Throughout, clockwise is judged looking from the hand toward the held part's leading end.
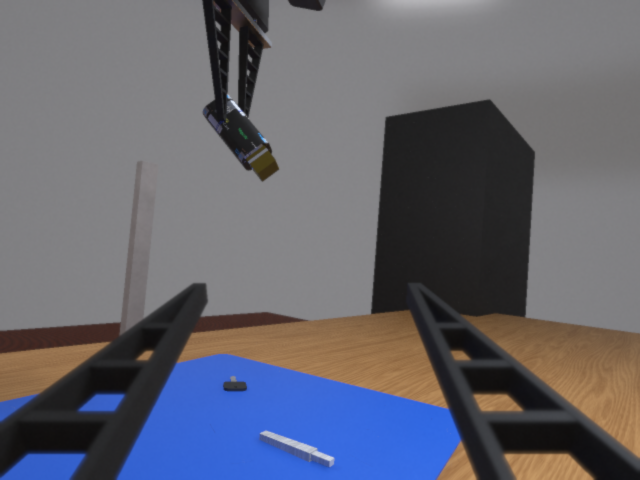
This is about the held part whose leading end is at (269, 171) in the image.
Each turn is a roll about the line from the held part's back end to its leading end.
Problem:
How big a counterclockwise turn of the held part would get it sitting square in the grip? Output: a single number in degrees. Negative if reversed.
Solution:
-17
